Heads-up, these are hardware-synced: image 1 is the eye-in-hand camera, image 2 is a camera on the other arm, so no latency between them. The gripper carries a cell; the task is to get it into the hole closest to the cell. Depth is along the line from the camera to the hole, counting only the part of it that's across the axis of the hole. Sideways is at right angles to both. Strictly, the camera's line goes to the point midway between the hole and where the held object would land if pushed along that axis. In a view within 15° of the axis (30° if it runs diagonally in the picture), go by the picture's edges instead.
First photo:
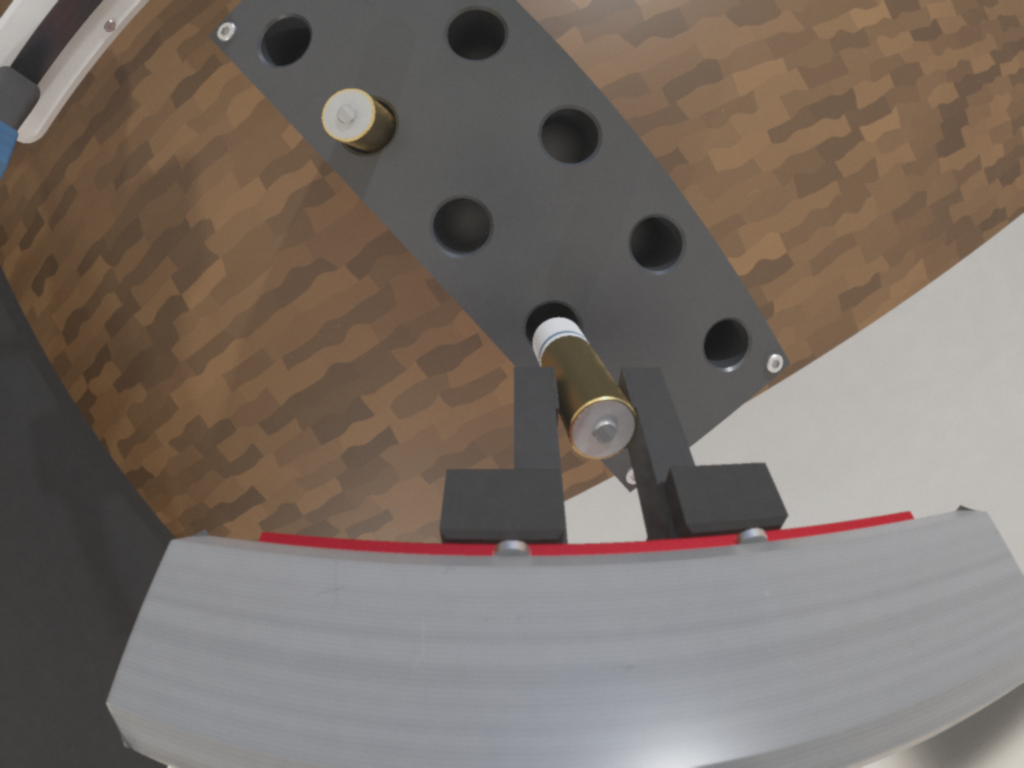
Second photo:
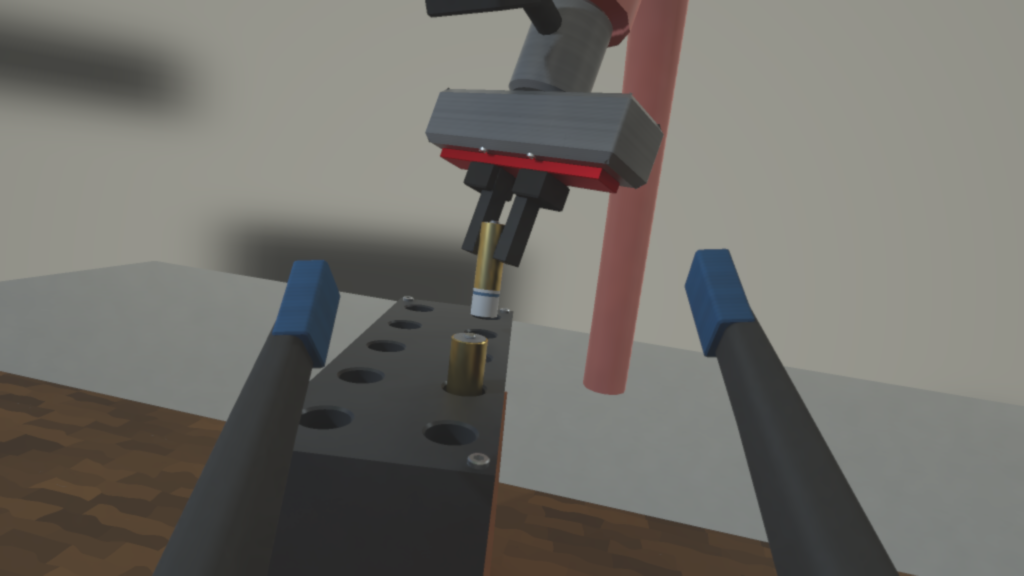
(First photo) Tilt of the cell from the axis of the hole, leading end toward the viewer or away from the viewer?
toward
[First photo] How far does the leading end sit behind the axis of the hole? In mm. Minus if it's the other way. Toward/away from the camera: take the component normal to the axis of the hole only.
0.6
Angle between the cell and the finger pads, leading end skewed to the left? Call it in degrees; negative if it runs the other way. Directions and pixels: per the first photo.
6
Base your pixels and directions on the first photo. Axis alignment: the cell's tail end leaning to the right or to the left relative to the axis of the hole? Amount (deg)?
2 deg right
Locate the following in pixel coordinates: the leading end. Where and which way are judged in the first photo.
(557, 341)
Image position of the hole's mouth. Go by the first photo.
(553, 330)
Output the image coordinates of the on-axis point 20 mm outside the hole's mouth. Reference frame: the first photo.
(561, 348)
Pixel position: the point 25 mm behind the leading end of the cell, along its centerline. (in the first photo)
(576, 377)
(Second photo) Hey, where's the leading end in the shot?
(483, 315)
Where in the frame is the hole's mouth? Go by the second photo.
(481, 333)
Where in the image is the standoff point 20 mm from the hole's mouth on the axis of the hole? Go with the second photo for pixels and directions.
(485, 297)
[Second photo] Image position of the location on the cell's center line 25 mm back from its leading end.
(489, 269)
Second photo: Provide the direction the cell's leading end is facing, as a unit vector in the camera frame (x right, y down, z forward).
[-0.12, 0.99, 0.07]
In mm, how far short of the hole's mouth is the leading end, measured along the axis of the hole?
10.0 mm
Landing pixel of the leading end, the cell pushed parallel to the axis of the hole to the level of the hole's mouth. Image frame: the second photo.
(481, 333)
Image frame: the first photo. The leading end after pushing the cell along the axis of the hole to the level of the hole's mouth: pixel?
(553, 332)
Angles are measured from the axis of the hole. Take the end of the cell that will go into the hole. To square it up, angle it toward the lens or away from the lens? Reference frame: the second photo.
Away from the lens
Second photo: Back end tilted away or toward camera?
away
